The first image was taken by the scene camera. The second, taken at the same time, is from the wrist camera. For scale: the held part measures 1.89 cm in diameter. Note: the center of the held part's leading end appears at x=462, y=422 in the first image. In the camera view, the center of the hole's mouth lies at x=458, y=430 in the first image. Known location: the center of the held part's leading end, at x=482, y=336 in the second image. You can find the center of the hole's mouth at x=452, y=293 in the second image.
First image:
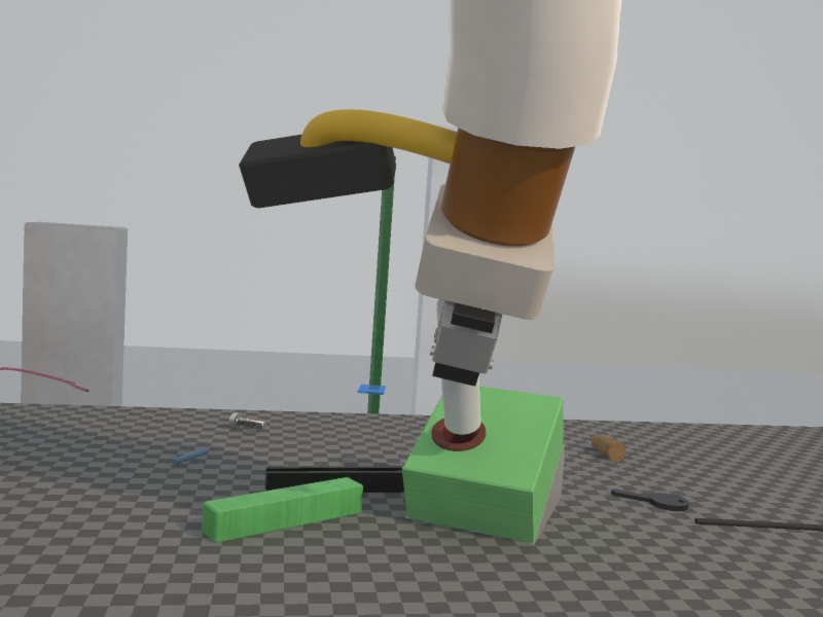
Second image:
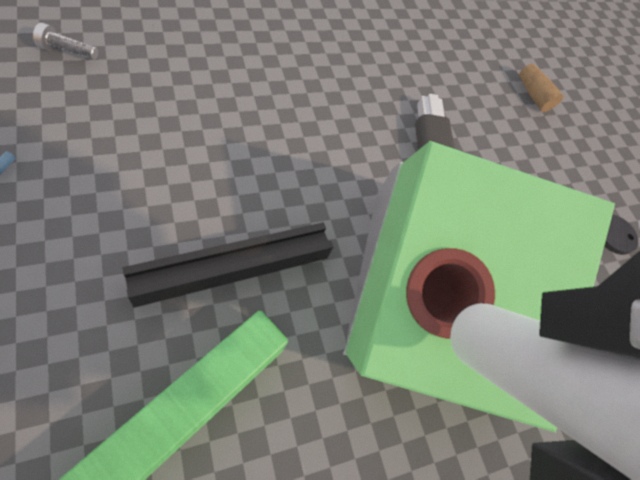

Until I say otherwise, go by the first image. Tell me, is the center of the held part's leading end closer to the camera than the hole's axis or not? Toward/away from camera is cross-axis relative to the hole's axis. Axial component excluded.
yes

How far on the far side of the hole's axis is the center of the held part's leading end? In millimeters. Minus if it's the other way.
-11.4

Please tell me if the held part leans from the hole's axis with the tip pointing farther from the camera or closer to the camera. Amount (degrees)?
farther, 4°

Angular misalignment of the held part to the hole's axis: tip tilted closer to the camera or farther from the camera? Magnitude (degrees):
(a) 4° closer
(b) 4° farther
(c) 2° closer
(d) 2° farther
b

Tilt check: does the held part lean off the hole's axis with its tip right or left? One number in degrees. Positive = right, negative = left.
0
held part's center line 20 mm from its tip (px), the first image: x=460, y=392
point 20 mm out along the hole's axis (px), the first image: x=456, y=400
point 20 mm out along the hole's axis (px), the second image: x=480, y=298
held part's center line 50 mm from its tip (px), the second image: x=616, y=403
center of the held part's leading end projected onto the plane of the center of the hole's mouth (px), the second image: x=461, y=328
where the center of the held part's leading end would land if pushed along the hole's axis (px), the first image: x=464, y=443

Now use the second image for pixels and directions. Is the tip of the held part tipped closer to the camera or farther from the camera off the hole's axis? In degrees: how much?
closer, 1°
